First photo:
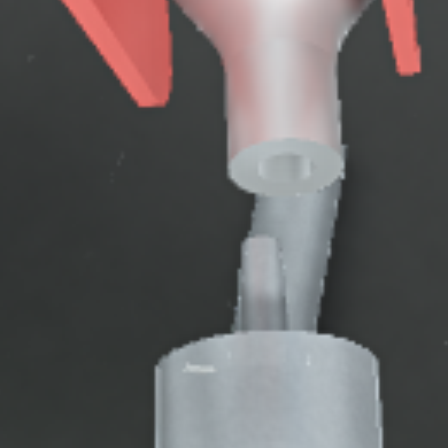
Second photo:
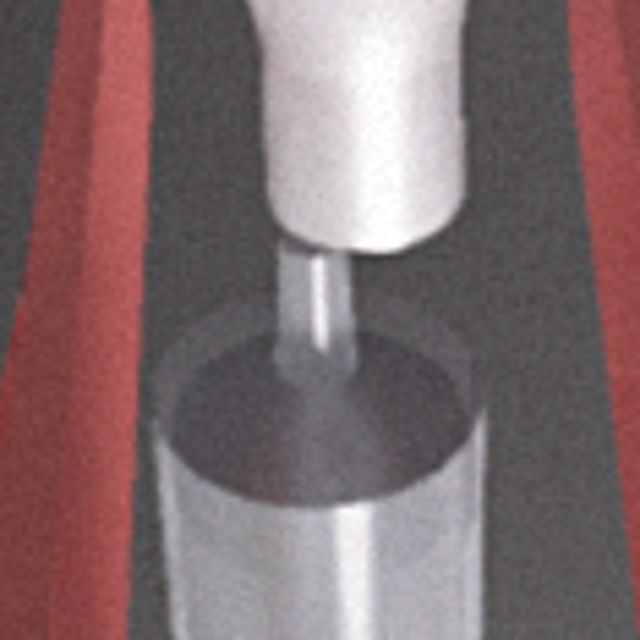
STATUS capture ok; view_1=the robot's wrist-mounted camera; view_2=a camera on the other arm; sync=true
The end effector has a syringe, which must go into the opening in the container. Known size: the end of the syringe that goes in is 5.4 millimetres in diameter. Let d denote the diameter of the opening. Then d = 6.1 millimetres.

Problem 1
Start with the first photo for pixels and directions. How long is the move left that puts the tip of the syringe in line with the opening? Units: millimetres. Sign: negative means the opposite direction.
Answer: -3
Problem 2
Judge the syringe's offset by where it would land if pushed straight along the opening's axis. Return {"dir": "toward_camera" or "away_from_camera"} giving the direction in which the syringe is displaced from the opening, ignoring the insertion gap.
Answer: {"dir": "away_from_camera"}
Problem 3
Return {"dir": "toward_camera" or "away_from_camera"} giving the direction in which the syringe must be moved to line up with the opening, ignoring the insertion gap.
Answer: {"dir": "toward_camera"}
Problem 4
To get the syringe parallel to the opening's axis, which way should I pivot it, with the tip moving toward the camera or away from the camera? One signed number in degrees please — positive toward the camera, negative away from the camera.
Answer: -3
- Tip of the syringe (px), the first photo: (260, 245)
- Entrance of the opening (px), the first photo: (286, 168)
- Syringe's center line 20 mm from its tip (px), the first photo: (268, 421)
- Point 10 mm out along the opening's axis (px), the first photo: (290, 251)
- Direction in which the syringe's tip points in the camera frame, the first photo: [-0.04, -0.93, 0.37]
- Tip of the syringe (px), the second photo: (311, 237)
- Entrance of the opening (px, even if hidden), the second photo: (365, 191)
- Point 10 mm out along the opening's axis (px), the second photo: (369, 310)
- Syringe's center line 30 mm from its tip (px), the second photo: (323, 539)
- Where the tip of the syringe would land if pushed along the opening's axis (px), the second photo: (307, 157)
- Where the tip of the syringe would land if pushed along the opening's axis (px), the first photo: (258, 190)
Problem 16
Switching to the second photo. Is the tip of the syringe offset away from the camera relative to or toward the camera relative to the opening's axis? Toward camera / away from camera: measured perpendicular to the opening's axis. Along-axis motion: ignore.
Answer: Away
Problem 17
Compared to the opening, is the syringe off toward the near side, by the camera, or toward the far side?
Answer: Toward the far side, 4 mm.
